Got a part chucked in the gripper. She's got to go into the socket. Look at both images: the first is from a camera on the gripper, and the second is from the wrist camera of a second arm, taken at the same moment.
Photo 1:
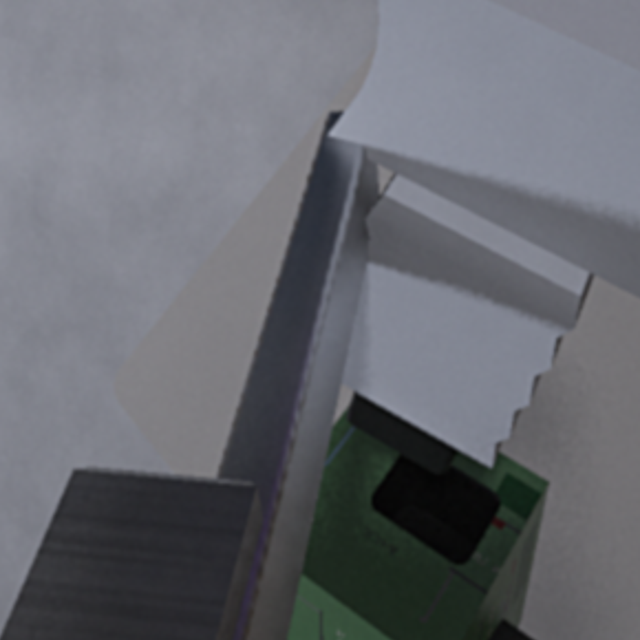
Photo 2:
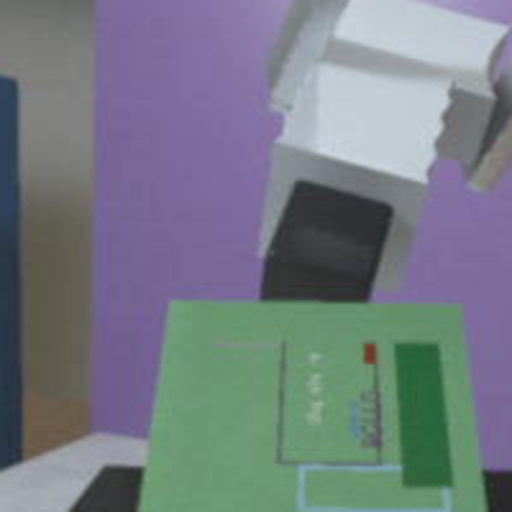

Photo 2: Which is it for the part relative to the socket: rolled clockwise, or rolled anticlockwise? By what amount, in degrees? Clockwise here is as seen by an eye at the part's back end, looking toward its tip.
9.0° anticlockwise
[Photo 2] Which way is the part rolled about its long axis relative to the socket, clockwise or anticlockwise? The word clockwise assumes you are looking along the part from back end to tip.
Anticlockwise
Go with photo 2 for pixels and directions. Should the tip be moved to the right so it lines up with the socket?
Yes
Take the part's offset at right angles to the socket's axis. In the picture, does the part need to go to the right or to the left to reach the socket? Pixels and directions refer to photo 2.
It needs to go to the right.
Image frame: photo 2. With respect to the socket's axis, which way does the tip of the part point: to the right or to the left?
Left
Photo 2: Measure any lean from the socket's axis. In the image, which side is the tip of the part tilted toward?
Left
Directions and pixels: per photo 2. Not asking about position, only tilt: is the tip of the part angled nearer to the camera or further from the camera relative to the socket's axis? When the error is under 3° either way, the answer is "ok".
ok
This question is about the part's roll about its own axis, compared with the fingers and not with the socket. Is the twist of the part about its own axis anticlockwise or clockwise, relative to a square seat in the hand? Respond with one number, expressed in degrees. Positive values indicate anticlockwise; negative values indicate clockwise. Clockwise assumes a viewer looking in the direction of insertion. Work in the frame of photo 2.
-18.1
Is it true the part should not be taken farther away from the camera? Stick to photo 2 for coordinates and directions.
No
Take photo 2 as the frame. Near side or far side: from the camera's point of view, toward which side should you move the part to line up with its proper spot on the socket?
Far side
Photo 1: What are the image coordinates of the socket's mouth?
(435, 501)
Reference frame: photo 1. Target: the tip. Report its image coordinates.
(408, 416)
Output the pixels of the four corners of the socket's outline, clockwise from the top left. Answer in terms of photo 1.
(410, 438), (506, 498), (463, 571), (364, 504)
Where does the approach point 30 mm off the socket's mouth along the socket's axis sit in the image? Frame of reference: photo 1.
(443, 411)
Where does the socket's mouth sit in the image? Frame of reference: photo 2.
(341, 422)
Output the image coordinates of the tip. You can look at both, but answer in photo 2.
(313, 295)
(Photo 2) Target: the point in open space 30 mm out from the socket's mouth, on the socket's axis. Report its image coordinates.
(340, 308)
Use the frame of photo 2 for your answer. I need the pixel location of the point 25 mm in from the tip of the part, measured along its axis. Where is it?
(340, 217)
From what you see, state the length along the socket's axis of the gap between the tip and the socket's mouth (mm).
29
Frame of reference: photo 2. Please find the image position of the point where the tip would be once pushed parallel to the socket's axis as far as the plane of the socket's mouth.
(311, 406)
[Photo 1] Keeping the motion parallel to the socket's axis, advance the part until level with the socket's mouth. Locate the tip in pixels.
(403, 502)
